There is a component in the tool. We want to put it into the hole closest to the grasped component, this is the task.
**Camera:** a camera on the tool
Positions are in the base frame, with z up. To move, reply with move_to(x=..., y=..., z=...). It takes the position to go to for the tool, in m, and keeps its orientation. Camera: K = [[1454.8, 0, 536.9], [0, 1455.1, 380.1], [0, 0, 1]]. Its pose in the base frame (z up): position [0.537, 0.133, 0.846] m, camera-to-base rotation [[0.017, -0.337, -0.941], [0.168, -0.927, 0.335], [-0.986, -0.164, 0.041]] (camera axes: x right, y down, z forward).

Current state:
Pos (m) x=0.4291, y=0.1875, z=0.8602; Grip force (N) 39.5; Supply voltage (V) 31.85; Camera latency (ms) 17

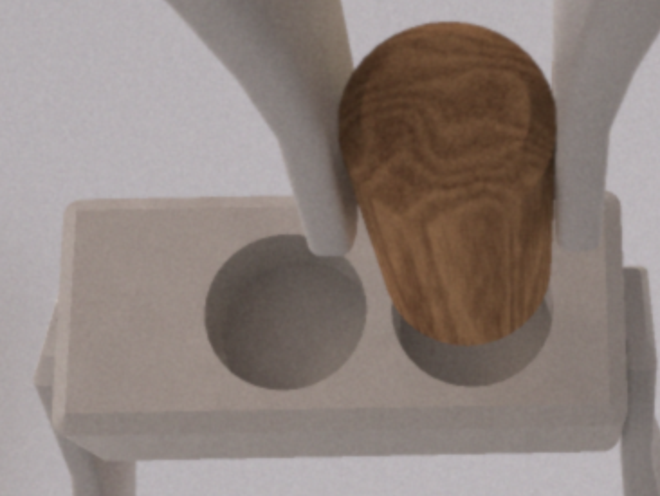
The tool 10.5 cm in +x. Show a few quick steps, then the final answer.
Now at x=0.4291, y=0.1875, z=0.8602
Move by x=0.1050, y=0.0000, z=0.0000
x: 0.4291 + 0.1050 = 0.5341
y: 0.1875 + 0.0000 = 0.1875
z: 0.8602 + 0.0000 = 0.8602
Final answer: move_to(x=0.5341, y=0.1875, z=0.8602)
